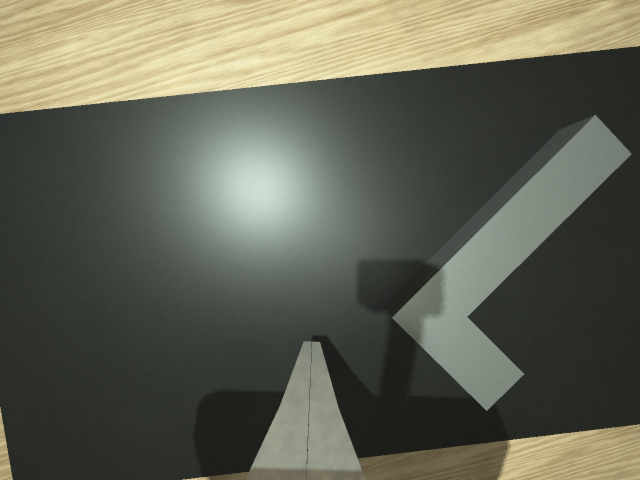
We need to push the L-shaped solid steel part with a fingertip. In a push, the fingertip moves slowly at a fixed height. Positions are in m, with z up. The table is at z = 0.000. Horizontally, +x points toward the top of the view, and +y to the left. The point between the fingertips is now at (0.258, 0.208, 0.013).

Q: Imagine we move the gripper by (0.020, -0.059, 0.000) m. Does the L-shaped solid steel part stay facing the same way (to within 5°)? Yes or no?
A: Yes

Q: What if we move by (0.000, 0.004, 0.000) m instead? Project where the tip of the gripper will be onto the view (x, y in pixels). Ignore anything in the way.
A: (302, 344)
